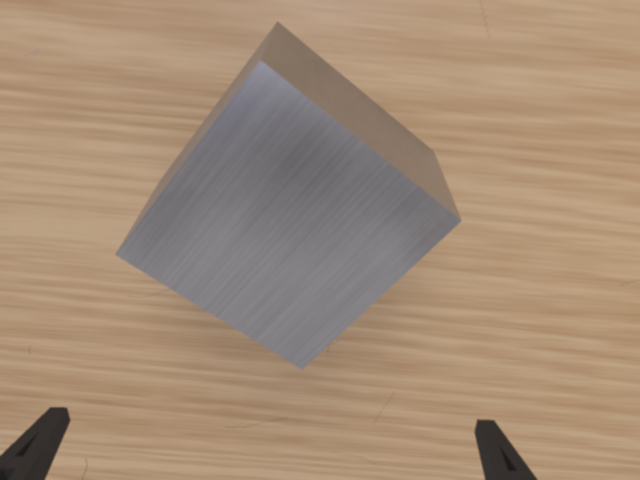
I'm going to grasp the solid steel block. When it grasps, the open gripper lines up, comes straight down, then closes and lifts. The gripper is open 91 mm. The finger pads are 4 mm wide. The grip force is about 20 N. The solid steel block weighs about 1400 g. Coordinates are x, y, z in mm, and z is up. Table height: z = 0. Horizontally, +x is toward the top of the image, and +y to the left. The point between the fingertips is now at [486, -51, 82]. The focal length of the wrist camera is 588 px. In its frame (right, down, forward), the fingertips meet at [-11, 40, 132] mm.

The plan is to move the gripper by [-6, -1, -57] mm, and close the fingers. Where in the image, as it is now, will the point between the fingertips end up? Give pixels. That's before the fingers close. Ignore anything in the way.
[291, 293]

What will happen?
It slips out as the fingers close.

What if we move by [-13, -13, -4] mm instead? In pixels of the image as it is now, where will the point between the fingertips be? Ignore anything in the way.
[327, 447]
